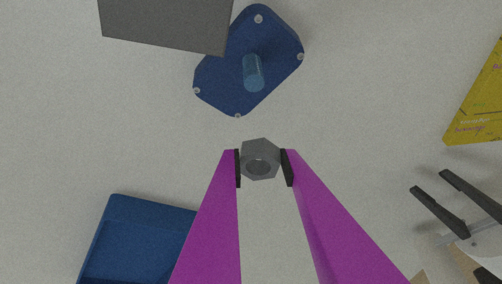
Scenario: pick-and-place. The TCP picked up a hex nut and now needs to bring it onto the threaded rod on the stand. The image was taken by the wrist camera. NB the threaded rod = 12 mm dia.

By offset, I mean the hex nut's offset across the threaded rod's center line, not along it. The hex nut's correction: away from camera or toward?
Toward the camera.

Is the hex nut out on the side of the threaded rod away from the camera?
Yes

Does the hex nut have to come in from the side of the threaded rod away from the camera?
Yes

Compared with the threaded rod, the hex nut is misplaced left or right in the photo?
Left

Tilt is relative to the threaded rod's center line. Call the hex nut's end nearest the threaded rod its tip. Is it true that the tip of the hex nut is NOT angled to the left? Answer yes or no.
yes

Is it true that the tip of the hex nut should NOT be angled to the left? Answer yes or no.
no
